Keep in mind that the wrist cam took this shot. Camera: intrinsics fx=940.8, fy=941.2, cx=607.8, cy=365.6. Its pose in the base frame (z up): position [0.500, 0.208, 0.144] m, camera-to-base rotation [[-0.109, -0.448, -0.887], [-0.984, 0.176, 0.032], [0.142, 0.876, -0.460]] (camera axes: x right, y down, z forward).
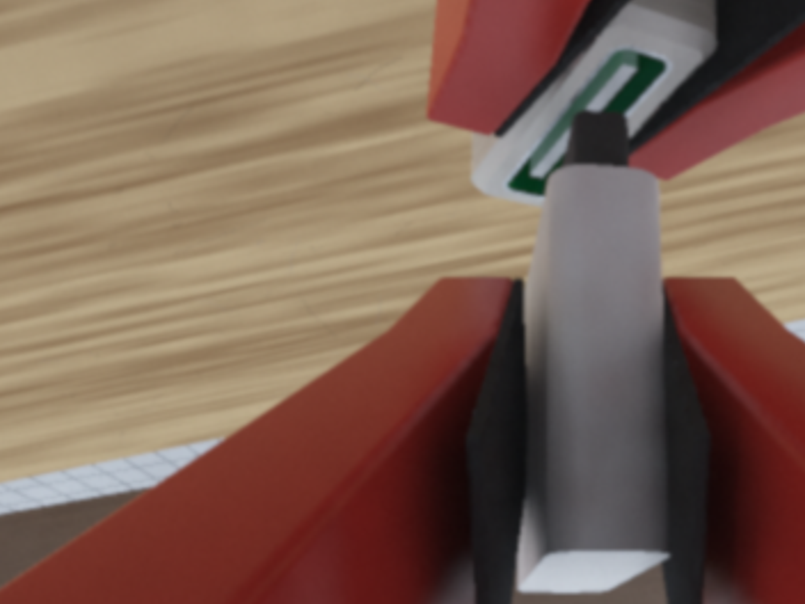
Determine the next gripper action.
Turn the held part 18 degrees clockwise, as seen from its back end. Then slide it straight in.
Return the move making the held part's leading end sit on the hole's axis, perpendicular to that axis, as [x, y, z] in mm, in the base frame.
[0.0, 0.3, 0.0]
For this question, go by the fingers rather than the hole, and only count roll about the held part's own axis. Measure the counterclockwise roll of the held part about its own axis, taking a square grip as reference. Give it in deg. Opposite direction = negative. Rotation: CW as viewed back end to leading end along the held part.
-8
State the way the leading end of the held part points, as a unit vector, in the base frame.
[0.15, -0.14, -0.98]
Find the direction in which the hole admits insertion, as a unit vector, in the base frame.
[0.15, -0.15, -0.98]
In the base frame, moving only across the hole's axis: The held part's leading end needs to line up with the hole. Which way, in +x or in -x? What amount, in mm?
0.0 mm
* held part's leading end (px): x=580, y=188
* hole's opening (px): x=578, y=132
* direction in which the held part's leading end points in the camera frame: [-0.01, -0.95, 0.31]
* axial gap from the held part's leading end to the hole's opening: 7.7 mm
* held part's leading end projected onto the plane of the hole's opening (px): x=580, y=132
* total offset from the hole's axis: 0.3 mm
